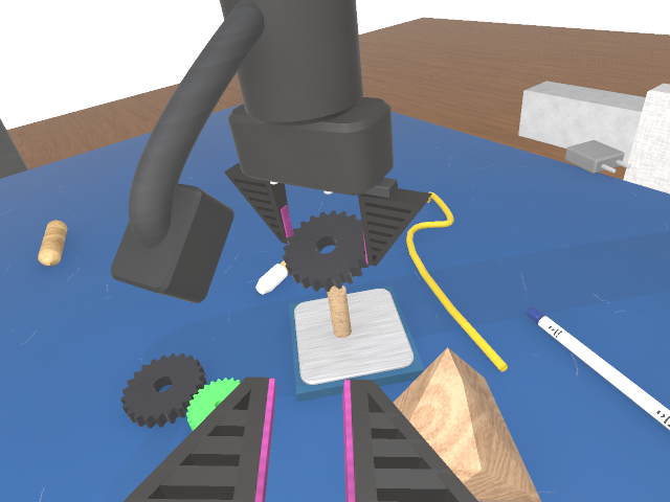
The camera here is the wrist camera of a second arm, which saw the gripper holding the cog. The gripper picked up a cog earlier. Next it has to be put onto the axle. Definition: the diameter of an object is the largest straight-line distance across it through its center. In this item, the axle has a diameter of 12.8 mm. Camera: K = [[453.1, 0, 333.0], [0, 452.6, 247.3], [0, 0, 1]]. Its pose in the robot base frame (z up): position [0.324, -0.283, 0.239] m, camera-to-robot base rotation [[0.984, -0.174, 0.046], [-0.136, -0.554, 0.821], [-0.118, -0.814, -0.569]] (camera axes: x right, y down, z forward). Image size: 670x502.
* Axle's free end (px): [336, 290]
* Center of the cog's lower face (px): [329, 253]
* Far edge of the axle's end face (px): [335, 284]
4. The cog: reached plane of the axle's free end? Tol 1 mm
No
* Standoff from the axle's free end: 34 mm
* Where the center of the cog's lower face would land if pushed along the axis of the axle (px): [336, 295]
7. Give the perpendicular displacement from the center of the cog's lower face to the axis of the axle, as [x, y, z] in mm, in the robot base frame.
[0.9, 4.6, 0.0]
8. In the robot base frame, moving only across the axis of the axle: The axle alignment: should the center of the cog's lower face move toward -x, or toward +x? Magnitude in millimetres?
+x, 1 mm
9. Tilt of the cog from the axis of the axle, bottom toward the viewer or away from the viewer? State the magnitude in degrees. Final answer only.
Away, 16 deg
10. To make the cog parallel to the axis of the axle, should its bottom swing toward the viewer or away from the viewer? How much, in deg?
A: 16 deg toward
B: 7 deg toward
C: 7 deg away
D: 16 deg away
A
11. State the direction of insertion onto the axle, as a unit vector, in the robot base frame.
[0.00, 0.00, -1.00]
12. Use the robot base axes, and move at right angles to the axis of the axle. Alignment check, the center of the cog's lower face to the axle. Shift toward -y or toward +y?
+y
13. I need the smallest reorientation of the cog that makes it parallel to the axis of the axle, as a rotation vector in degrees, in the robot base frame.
[-15, 10, 0]
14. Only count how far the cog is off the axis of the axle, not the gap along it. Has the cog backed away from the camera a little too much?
No
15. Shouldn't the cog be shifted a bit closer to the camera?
No
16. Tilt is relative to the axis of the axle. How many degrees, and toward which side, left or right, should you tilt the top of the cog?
9 degrees, right
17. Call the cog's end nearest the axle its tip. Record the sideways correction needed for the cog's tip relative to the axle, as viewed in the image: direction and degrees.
Left, 9°
